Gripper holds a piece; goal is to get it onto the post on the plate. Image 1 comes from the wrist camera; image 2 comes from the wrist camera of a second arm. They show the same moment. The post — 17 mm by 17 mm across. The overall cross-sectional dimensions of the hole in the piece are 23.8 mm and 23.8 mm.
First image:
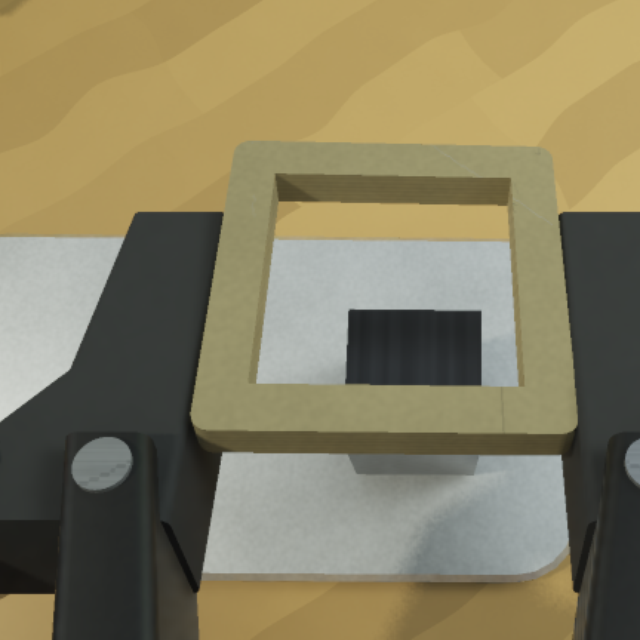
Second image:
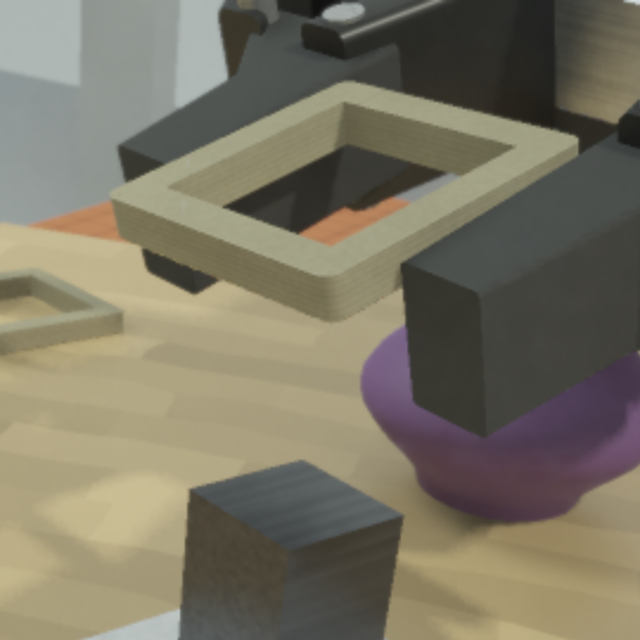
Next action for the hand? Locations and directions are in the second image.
Swing the piece's back end 13° right and 11° away from the camera, pivoting on its bottom. Then push it straight on.
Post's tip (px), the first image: (413, 375)
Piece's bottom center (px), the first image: (390, 298)
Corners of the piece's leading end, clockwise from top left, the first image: (240, 168), (546, 174), (573, 457), (195, 453)
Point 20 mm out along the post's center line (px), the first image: (410, 331)
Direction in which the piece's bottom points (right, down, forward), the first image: [-0.04, 0.64, 0.77]
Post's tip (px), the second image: (296, 501)
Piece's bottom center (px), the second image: (342, 212)
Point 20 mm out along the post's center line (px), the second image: (317, 324)
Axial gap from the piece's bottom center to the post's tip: 31.6 mm
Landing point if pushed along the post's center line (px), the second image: (306, 508)
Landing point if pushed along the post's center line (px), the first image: (399, 374)

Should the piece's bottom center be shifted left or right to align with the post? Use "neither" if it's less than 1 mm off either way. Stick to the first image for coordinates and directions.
Right

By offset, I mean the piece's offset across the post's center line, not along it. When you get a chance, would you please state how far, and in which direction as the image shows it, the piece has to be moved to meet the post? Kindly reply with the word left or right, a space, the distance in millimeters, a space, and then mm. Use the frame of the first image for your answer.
right 1.8 mm
